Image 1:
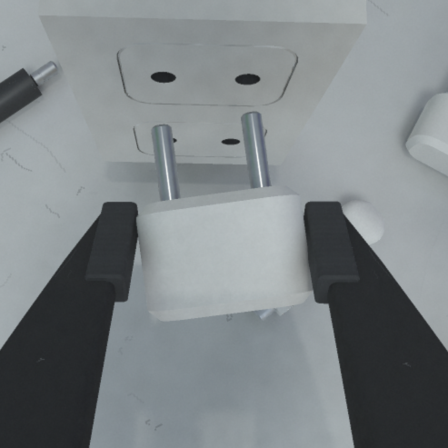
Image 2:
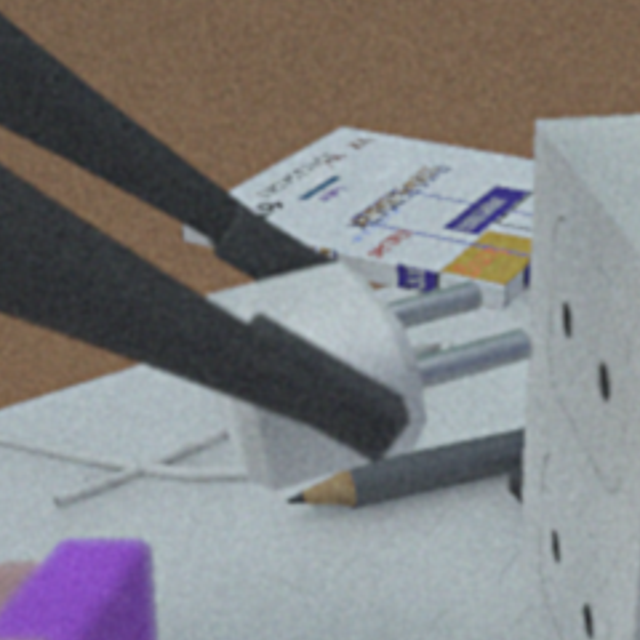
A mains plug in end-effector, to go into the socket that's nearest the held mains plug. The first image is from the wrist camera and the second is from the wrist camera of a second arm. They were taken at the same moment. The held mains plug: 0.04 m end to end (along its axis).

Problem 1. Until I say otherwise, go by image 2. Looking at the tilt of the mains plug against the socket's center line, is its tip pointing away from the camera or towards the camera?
away
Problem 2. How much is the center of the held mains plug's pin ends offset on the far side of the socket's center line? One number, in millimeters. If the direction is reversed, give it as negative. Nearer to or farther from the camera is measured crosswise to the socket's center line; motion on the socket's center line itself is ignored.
-3.0
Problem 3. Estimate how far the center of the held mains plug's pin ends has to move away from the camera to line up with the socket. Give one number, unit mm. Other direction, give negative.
3.0
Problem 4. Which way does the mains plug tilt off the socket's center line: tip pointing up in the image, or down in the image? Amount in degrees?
up, 9.9 degrees
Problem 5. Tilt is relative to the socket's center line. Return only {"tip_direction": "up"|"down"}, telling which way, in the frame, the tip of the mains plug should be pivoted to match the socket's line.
{"tip_direction": "down"}
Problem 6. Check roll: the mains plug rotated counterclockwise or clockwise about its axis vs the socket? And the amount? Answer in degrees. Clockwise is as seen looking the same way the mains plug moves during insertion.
counterclockwise, 4.2 degrees
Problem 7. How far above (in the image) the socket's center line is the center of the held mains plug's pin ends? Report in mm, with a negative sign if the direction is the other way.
5.7
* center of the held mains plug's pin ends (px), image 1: (205, 120)
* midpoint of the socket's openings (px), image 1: (205, 78)
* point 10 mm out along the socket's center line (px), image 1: (204, 120)
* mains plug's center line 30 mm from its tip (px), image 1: (224, 262)
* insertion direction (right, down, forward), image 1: [0.02, -0.98, 0.18]
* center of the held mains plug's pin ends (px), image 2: (501, 317)
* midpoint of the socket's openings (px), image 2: (584, 349)
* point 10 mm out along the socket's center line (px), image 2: (517, 356)
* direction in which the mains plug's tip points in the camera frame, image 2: [0.92, -0.25, 0.29]
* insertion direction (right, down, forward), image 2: [0.97, -0.09, 0.21]
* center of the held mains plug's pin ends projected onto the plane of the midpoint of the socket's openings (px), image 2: (586, 310)
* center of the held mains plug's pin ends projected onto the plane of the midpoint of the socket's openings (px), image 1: (206, 65)
